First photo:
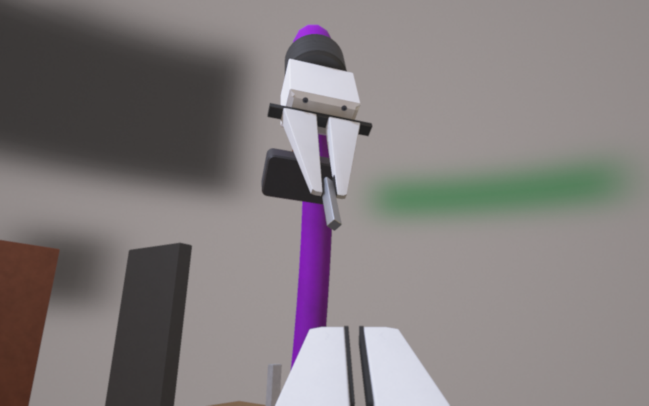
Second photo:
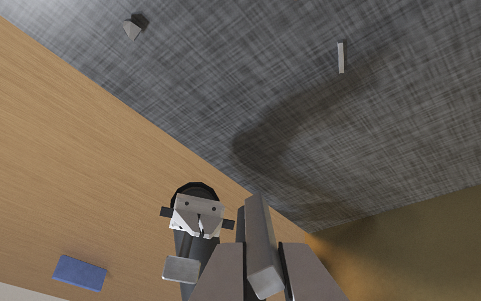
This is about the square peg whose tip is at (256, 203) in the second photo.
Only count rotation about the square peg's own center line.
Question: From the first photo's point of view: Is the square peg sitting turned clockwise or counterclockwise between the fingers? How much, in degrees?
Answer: clockwise, 28.9 degrees
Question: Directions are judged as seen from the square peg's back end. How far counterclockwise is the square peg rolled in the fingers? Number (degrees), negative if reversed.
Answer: 28.9
